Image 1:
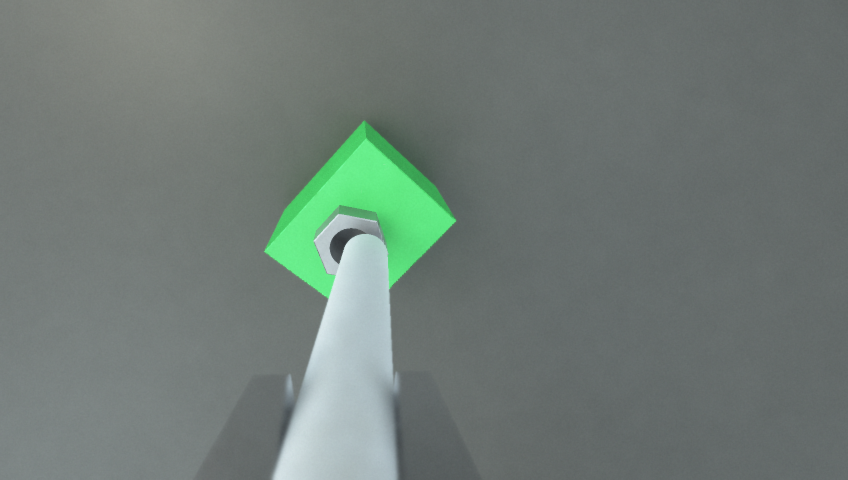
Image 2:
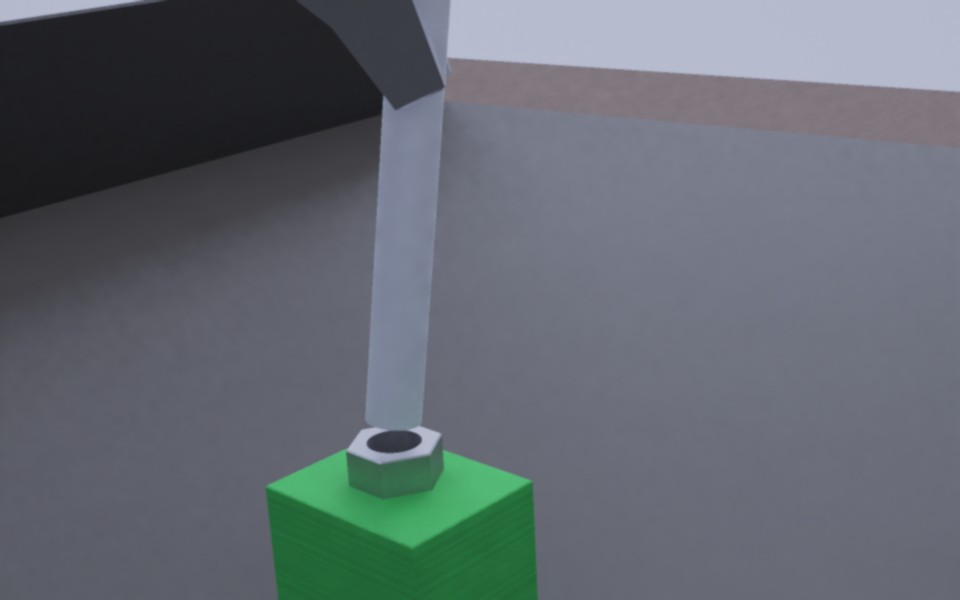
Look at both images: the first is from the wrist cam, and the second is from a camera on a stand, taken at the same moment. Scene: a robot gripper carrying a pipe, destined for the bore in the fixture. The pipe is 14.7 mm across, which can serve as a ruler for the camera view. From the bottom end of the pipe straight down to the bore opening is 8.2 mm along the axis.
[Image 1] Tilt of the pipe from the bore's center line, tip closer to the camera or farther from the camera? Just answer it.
farther
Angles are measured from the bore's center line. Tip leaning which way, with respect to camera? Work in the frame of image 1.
Away from the camera.
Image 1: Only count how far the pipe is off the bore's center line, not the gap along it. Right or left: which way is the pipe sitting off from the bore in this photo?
right
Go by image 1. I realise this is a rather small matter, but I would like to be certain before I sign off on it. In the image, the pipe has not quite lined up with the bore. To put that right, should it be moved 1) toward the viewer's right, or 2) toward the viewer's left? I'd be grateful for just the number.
2
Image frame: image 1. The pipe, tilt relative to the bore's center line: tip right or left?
right
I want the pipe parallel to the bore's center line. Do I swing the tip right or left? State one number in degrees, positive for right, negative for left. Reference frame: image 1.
-3
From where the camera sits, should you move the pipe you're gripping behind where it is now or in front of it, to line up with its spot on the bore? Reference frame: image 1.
Behind
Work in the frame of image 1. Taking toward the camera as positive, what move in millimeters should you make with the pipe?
-0.8 mm
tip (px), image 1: (365, 255)
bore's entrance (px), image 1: (351, 248)
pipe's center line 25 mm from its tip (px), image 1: (362, 279)
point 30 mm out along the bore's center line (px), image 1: (350, 287)
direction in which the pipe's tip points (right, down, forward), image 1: [-0.09, -0.24, 0.97]
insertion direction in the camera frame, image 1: [-0.13, -0.36, 0.92]
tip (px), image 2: (393, 420)
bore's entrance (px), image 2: (394, 441)
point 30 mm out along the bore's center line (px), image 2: (385, 335)
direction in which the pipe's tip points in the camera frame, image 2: [-0.08, 0.96, 0.28]
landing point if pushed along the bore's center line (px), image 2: (395, 448)
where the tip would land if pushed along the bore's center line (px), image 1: (365, 246)
